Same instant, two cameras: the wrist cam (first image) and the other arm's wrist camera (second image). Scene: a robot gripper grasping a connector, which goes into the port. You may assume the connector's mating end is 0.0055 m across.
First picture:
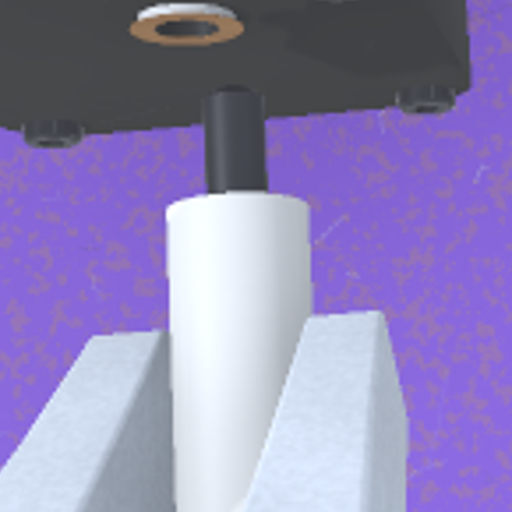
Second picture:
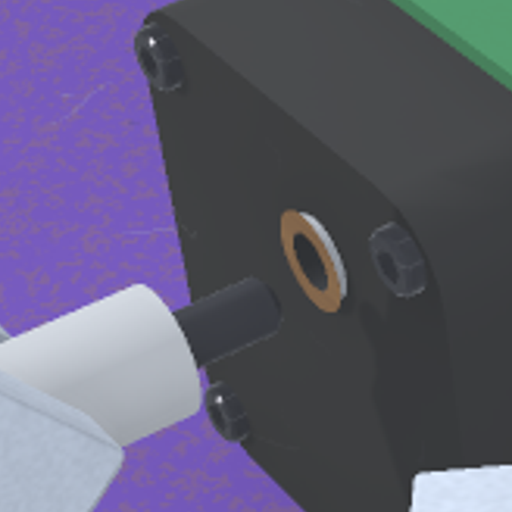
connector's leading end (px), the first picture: (233, 91)
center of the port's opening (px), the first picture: (187, 28)
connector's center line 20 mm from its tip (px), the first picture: (241, 307)
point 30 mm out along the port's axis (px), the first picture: (200, 350)
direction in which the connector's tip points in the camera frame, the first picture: [-0.08, -0.98, 0.18]
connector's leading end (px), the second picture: (271, 301)
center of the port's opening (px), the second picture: (310, 261)
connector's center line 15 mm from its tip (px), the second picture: (124, 367)
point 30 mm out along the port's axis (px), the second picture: (21, 398)
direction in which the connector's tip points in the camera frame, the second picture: [0.81, -0.40, 0.43]
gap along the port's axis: 7 mm
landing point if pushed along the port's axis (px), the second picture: (334, 271)
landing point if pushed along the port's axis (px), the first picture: (230, 20)

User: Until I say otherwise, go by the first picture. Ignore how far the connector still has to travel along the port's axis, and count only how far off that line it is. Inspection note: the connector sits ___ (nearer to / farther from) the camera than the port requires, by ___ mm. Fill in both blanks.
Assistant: Nearer to, 3 mm

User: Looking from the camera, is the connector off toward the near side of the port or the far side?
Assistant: Near side

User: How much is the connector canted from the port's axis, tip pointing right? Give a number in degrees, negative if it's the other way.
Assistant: 0

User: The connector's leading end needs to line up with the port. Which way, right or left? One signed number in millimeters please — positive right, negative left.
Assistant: -4

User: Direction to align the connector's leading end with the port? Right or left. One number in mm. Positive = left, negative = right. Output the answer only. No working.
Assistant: 4

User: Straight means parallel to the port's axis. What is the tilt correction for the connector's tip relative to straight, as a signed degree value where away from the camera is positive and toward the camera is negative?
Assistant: -2°

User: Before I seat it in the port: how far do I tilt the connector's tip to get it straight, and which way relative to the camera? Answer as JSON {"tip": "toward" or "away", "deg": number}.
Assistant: {"tip": "toward", "deg": 2}

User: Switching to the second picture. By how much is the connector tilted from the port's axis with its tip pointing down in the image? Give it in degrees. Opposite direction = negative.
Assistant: 1

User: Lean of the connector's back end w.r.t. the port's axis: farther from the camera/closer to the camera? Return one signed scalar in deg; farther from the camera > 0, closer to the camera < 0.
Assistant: -1

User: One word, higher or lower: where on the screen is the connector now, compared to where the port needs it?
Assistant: lower
